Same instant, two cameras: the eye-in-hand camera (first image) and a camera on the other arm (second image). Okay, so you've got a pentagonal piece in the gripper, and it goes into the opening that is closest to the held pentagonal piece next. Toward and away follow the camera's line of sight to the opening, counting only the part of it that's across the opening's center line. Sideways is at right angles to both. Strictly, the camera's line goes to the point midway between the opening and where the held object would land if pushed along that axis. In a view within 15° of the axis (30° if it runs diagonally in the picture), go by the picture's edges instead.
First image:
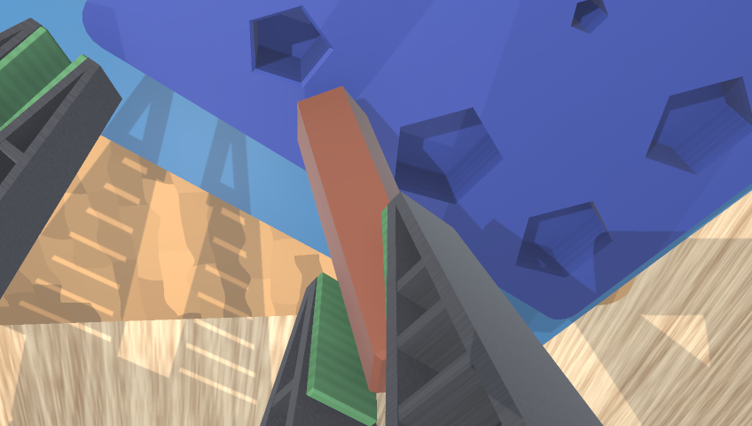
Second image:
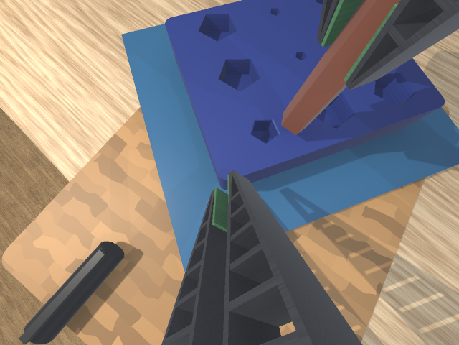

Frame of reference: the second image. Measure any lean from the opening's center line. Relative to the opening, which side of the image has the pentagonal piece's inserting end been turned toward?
Left
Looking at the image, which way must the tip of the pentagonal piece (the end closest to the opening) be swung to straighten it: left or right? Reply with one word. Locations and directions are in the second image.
right
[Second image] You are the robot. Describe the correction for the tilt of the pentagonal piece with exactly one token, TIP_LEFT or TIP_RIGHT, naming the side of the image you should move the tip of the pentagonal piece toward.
TIP_RIGHT
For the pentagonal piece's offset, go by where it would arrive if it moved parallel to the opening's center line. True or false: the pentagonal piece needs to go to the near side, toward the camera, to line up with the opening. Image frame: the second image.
True
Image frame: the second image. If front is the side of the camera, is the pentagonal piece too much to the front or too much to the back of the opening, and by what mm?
Too much to the back, 9.2 mm.
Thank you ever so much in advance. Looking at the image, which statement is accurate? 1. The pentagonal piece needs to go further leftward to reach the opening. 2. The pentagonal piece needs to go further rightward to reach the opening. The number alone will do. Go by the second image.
1
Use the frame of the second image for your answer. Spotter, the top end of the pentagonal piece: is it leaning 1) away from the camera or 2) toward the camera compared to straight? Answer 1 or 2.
1
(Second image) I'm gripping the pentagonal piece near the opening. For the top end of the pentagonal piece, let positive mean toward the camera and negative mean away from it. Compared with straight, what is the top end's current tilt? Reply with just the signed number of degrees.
-9
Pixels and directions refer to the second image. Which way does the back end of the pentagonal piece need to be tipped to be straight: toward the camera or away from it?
The back end needs to be tipped toward the camera.
